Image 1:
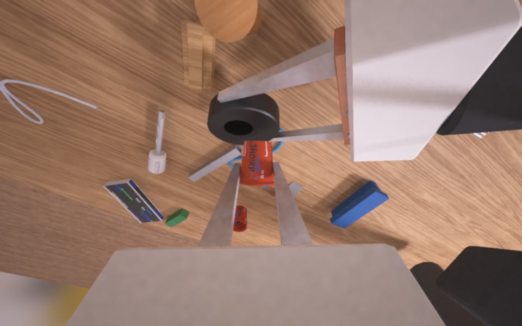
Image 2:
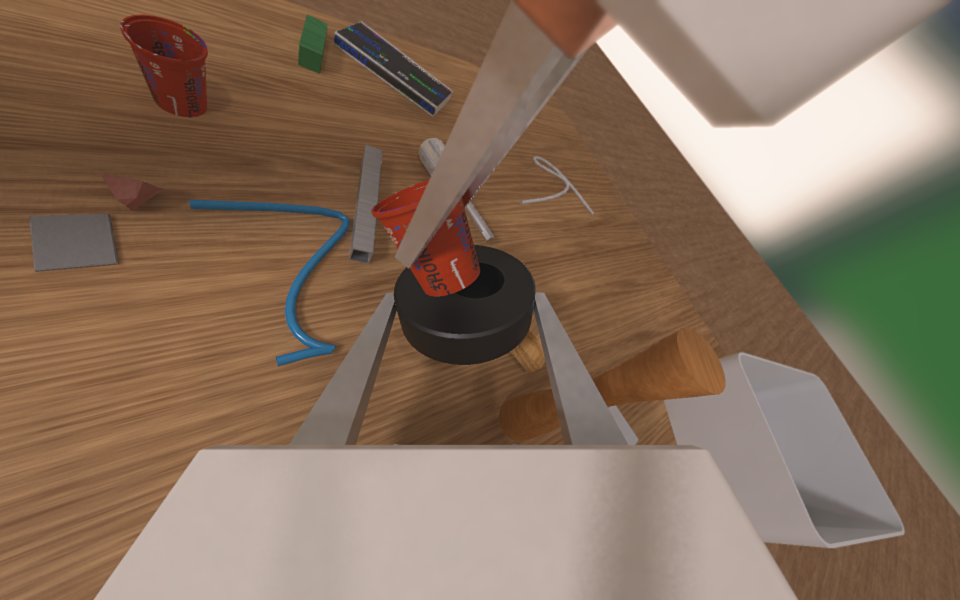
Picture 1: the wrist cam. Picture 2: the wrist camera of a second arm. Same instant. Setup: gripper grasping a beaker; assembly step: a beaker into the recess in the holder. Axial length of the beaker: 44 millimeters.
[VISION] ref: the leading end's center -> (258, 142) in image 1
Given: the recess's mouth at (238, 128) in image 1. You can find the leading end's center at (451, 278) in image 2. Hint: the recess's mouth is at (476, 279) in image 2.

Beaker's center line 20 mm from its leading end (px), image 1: (257, 161)
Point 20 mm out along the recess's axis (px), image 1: (237, 145)
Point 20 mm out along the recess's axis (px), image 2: (475, 249)
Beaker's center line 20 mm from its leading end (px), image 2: (436, 242)
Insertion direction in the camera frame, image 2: [0.02, 0.72, 0.69]
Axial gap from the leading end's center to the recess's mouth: 15 mm
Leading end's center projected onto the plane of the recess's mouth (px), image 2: (453, 301)
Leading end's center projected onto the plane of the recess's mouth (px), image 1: (258, 129)

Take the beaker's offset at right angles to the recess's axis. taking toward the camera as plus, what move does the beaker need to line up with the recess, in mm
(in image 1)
+1 mm

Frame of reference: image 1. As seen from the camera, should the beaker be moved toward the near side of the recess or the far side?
near

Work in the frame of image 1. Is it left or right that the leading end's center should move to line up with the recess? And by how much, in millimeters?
21 mm left

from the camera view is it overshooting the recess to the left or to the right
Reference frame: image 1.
to the right

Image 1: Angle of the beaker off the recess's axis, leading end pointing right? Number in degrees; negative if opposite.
0

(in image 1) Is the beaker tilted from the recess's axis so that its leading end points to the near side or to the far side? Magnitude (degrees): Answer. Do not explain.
21° to the near side

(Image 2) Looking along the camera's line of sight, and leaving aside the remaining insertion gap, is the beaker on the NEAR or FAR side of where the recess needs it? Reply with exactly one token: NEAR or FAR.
NEAR
